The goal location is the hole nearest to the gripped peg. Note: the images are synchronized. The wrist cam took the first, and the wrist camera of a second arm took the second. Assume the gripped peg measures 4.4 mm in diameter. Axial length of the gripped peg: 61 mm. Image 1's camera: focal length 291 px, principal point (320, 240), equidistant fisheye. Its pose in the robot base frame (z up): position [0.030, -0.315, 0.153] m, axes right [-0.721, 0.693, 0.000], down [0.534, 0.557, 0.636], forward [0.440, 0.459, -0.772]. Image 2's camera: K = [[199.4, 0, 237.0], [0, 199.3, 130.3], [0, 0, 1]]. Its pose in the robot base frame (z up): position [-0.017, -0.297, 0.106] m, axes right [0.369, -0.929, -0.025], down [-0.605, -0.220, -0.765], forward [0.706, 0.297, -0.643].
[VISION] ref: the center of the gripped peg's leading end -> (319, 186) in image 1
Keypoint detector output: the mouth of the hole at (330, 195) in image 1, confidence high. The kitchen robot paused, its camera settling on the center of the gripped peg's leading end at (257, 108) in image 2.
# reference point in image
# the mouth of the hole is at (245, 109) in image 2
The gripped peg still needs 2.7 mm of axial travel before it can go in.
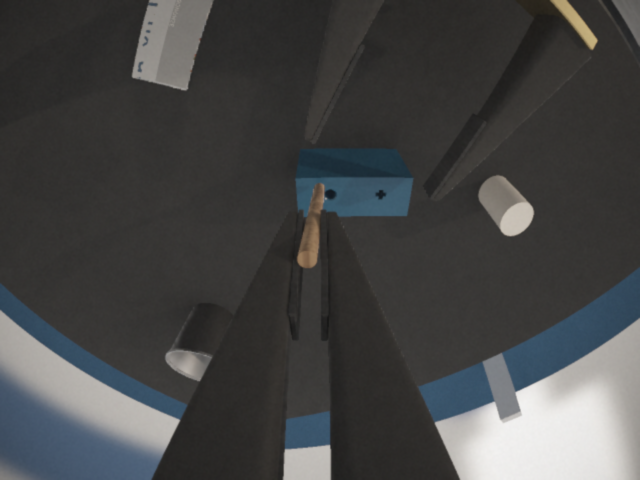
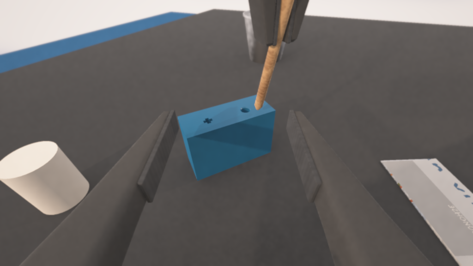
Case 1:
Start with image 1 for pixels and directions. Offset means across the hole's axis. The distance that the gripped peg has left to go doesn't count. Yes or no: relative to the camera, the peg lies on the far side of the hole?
No
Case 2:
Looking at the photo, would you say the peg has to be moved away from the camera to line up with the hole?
Yes
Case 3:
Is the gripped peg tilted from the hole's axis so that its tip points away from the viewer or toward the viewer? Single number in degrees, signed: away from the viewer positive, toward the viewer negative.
13.7
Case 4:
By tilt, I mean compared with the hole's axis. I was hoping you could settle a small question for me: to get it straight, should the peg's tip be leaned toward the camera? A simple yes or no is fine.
Yes
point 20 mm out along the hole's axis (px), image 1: (331, 221)
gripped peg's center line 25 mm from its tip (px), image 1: (316, 206)
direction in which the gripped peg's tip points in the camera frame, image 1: [0.04, -0.44, 0.90]
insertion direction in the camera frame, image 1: [0.00, -0.64, 0.77]
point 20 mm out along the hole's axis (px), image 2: (245, 76)
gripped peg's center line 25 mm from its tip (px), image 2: (268, 69)
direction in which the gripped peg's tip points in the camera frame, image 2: [-0.11, 0.62, 0.78]
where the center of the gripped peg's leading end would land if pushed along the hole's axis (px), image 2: (257, 112)
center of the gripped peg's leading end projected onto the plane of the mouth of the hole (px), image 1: (319, 183)
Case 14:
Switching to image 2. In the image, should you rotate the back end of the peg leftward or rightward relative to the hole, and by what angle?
Leftward, 8.7°
